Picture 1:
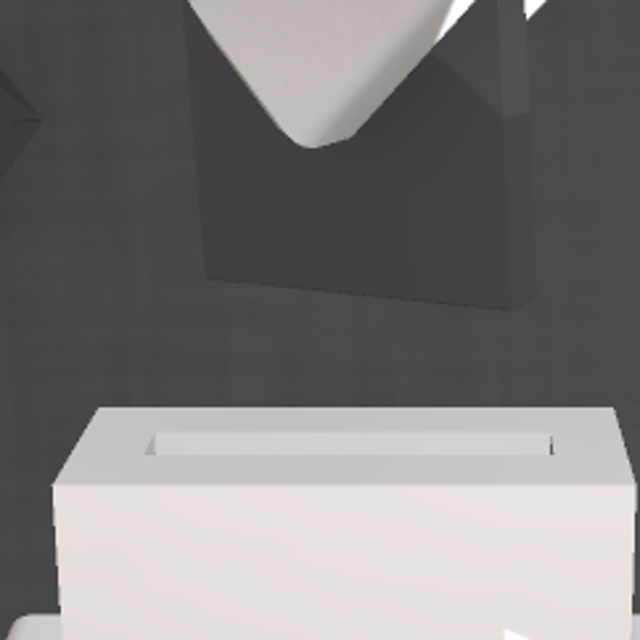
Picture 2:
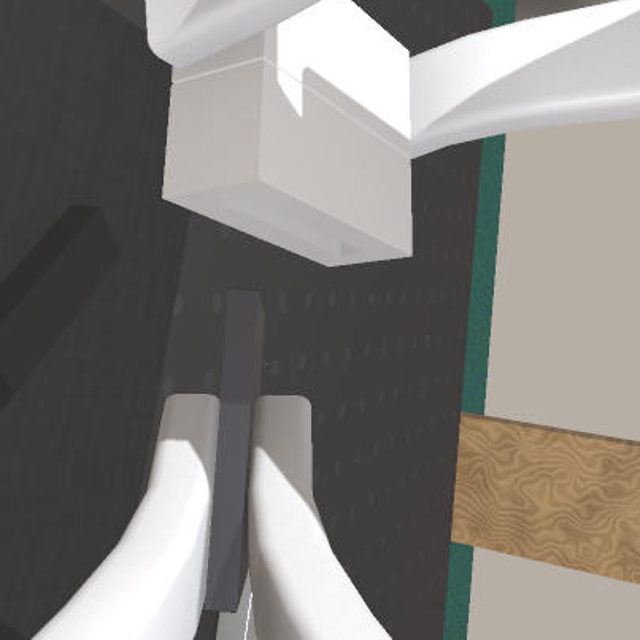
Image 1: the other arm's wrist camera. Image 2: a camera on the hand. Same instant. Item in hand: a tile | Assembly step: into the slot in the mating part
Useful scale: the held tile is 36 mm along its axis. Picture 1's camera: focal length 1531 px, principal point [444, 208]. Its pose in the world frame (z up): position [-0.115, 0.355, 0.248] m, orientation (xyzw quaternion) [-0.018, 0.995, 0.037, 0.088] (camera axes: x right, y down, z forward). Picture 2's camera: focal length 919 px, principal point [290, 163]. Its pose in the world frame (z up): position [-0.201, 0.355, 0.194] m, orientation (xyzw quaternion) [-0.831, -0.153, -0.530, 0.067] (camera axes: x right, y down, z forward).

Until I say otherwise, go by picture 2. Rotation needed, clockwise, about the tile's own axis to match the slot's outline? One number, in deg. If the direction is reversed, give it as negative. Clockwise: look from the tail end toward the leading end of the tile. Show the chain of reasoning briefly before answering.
Across its leading end, its midline runs from [235, 301] to [262, 303]
Matched to the slot, that would run from [238, 302] to [259, 302]
So it's rolled about 34° clockwise
So: -34

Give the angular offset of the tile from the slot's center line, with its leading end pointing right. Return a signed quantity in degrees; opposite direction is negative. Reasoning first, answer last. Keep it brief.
Leading end at [248, 302]
30 mm back along its center line: [232, 536]
If it were straight, that would be at [238, 538]
The difference has a component of 6.1 px left
At about 7.87 px/mm, that's 6.1 / 7.87 = 0.8 mm
Its tail end leans asin(0.8 / 30) = 2° that way, so its leading end points right
So: 2

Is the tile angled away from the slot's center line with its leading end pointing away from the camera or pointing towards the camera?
Towards

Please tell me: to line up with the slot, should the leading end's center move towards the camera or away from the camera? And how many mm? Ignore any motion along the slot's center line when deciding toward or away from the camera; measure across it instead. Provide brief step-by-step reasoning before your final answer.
Picture 2: leading end at [248, 302], slot at [298, 230]
Picture 1: leading end at [362, 289], slot at [350, 443]
Let g be the gap along the axis, d the offset away from picture 2's camera, and s the offset to the right in picture 2
s ≈ -6.5 mm
In picture 2 it looks 10.1 mm out along the axis: 0.96 g + 0.27 d + 0.01 s = 10.1
In picture 1 it looks 1.1 mm across the axis (right is positive): -0.78 d - 0.62 s = 1.1
Solving: g = 9.5 mm, d = 3.8 mm
So: Towards, 3.8 mm
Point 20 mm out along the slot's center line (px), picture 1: [346, 176]
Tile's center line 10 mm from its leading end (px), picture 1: [353, 159]
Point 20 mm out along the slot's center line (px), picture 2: [294, 379]
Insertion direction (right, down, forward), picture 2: [0.03, -0.94, 0.34]
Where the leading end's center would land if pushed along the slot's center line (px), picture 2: [251, 235]
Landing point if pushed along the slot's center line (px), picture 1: [363, 406]

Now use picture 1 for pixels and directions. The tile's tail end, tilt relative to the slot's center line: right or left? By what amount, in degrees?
Left, 3 deg
